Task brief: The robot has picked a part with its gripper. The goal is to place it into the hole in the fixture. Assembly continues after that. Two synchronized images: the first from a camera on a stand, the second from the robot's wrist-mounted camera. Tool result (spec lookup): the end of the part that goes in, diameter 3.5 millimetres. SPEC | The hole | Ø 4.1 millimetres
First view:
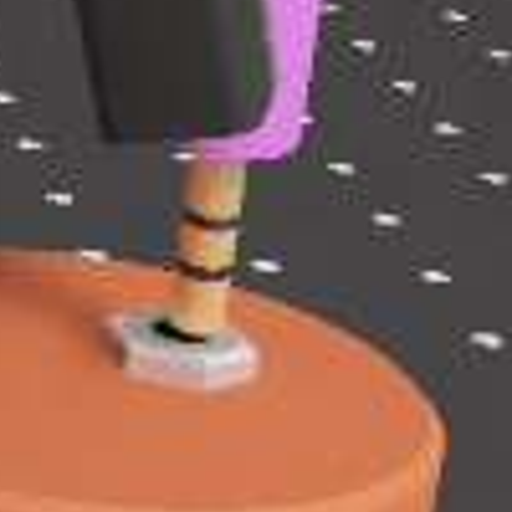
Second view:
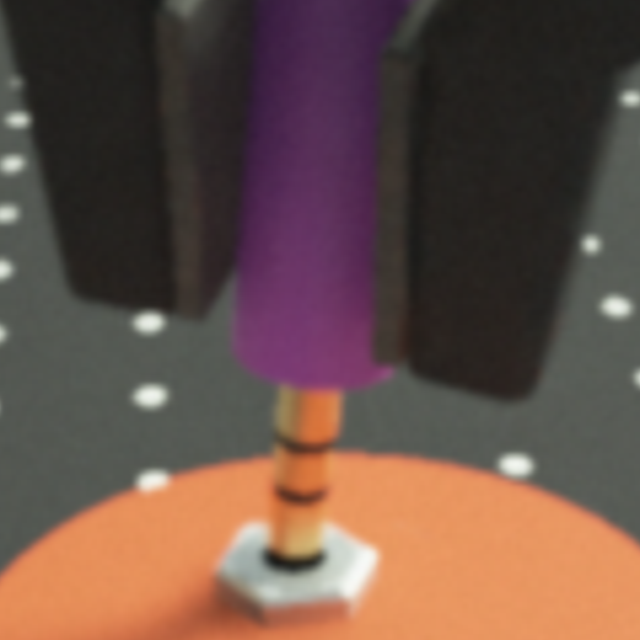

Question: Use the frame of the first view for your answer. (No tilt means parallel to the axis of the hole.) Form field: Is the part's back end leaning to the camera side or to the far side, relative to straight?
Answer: The back end leans 6° to the camera side.
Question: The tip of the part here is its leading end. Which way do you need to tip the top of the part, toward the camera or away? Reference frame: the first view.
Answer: away
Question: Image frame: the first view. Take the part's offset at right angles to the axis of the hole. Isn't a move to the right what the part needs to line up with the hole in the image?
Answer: No
